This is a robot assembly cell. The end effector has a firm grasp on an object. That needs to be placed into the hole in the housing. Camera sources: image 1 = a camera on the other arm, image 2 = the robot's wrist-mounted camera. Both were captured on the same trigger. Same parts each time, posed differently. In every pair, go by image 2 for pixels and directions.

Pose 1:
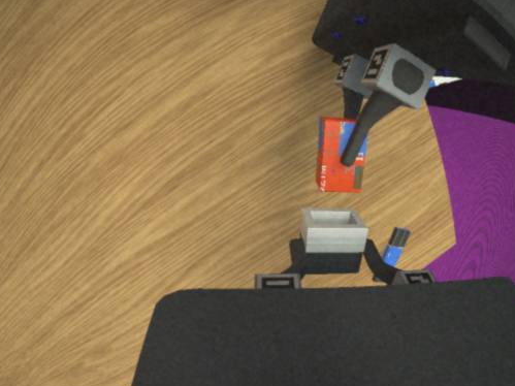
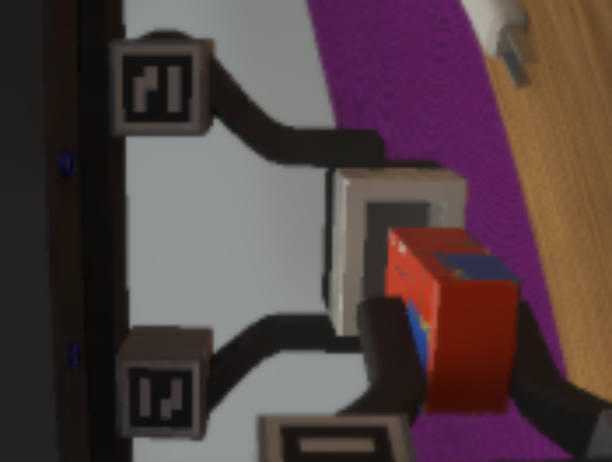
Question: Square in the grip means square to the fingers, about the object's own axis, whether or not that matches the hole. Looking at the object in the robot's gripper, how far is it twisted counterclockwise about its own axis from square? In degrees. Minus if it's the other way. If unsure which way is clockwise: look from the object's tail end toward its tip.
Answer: 0
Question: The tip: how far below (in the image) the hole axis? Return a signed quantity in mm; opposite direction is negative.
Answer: 0.0
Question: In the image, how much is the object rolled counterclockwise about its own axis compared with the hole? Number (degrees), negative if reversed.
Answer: 0
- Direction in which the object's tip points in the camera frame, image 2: [-0.01, -0.31, 0.95]
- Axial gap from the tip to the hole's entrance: 15.2 mm

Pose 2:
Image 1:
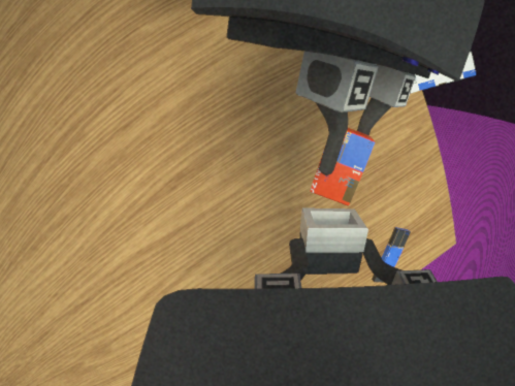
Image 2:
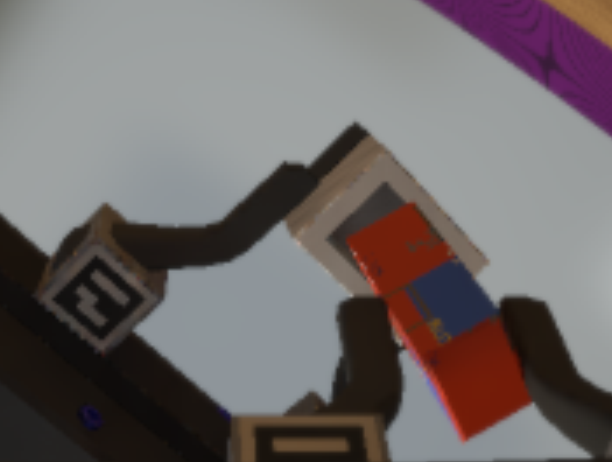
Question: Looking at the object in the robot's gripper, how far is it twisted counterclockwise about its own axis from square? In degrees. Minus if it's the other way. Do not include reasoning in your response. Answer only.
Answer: 29
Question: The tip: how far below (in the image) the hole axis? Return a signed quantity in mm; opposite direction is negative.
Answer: -2.3
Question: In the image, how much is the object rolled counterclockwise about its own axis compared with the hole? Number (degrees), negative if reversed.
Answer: -15
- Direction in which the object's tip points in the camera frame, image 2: [-0.20, -0.56, 0.81]
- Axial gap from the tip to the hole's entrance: 11.6 mm

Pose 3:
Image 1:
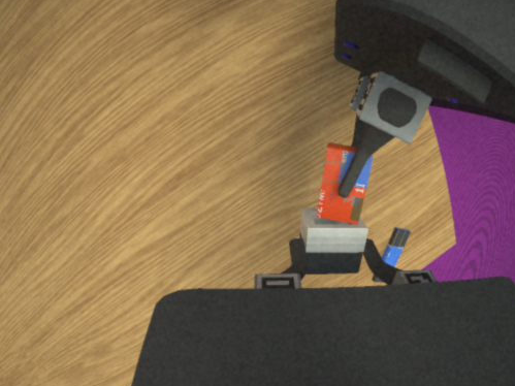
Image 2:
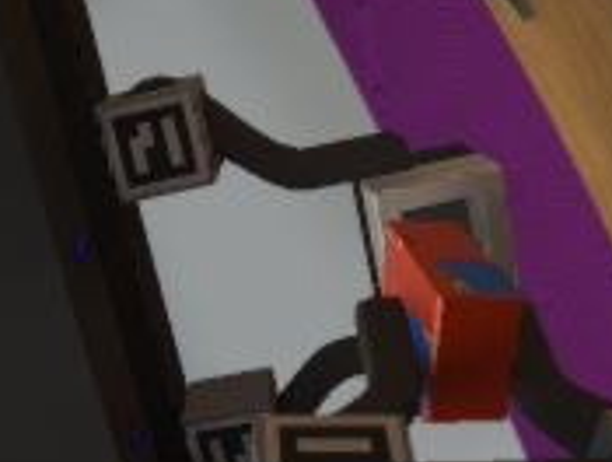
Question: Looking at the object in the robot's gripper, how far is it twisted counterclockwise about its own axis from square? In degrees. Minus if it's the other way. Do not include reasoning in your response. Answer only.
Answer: 0
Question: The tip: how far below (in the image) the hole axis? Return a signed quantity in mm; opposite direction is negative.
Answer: 1.0
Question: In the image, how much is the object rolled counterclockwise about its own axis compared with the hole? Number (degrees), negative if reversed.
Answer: -14
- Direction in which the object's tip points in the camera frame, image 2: [-0.04, -0.39, 0.92]
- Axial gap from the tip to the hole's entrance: 4.0 mm

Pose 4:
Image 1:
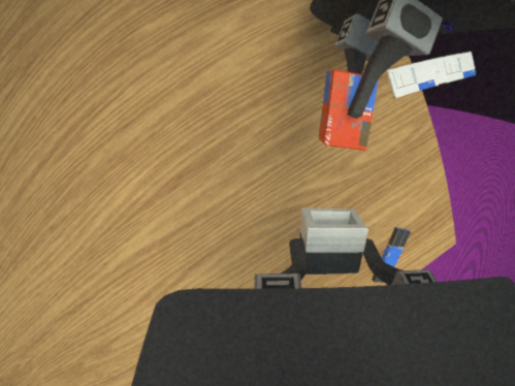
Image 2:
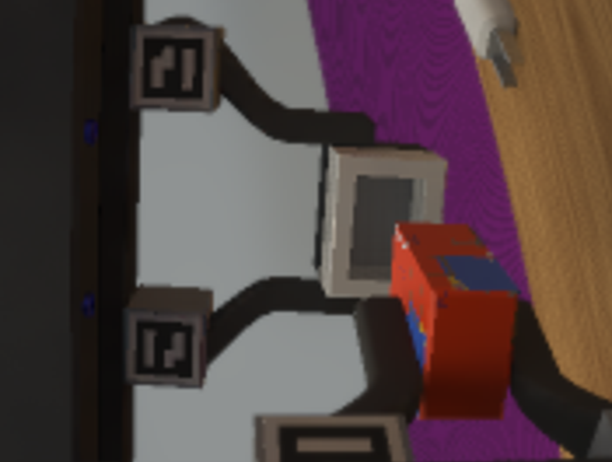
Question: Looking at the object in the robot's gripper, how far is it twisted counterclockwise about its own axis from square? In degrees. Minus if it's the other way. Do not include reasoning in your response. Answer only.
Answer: 0
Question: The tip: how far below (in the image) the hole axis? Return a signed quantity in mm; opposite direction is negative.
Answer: -0.1
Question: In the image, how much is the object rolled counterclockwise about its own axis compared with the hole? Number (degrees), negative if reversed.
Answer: 2
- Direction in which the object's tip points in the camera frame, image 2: [0.03, -0.37, 0.93]
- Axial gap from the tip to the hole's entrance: 35.5 mm

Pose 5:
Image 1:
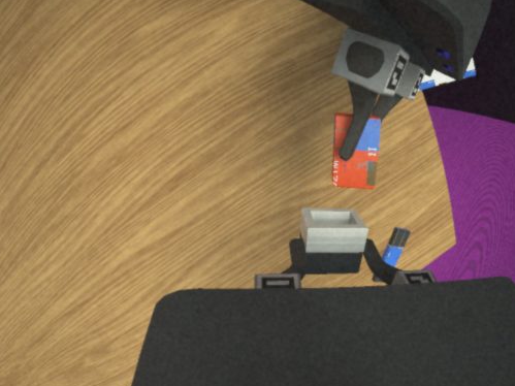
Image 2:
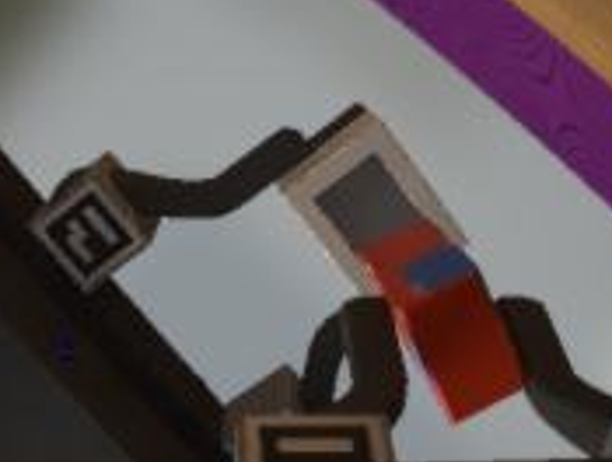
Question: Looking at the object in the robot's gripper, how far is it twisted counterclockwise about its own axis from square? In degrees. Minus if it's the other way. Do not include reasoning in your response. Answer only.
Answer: 28
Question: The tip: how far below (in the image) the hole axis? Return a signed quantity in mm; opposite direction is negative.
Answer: 5.9
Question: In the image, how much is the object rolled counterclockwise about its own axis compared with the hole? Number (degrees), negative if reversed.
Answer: -11
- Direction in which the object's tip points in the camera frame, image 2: [-0.01, -0.31, 0.95]
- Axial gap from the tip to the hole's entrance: 17.7 mm

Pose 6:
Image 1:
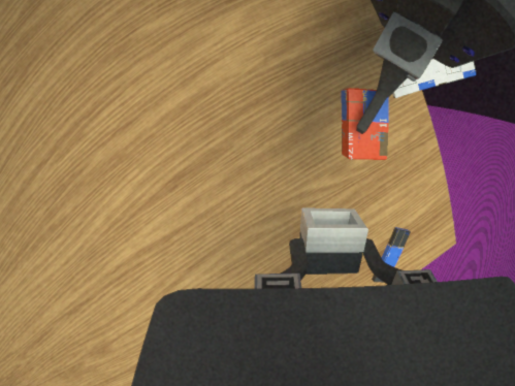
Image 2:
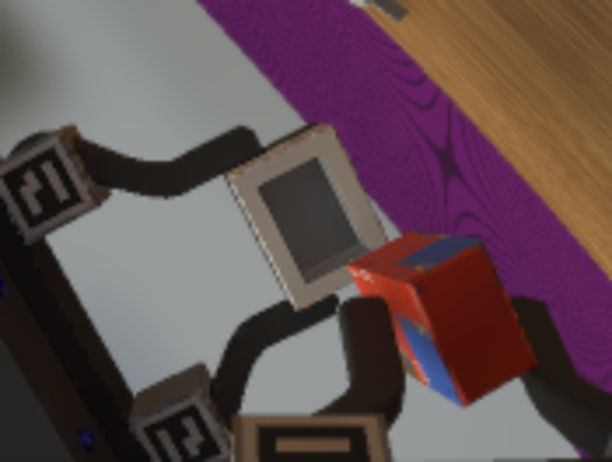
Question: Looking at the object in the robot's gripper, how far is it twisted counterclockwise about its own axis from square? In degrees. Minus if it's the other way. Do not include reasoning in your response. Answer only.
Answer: 28
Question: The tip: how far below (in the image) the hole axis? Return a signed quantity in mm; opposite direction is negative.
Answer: 9.3
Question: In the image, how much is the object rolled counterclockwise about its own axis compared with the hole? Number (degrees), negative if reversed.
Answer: 0
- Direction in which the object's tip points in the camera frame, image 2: [-0.10, -0.13, 0.99]
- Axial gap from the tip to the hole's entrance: 29.3 mm
